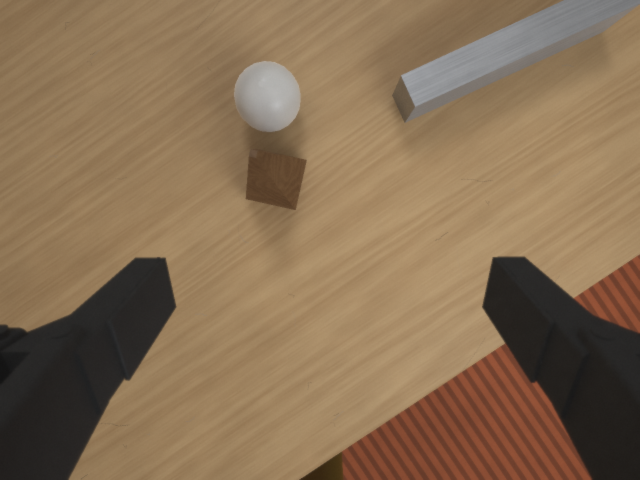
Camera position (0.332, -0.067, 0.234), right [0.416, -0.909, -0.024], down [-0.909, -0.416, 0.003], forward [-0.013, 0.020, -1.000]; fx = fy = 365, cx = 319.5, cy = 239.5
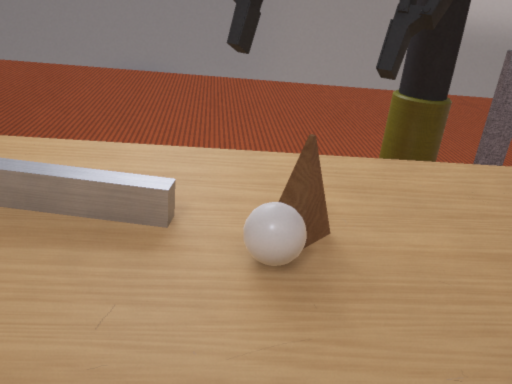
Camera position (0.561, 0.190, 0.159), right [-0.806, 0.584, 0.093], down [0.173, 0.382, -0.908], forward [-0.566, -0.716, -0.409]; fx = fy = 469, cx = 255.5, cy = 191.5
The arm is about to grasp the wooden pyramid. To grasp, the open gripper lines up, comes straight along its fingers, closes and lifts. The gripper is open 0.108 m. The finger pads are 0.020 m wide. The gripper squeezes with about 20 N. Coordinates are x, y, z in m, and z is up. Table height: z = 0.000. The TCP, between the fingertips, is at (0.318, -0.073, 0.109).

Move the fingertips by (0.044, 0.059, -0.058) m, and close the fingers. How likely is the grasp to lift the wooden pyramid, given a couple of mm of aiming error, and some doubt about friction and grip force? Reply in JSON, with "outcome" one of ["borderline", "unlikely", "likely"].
{"outcome": "likely"}

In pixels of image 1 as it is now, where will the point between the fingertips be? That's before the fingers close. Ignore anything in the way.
(257, 140)
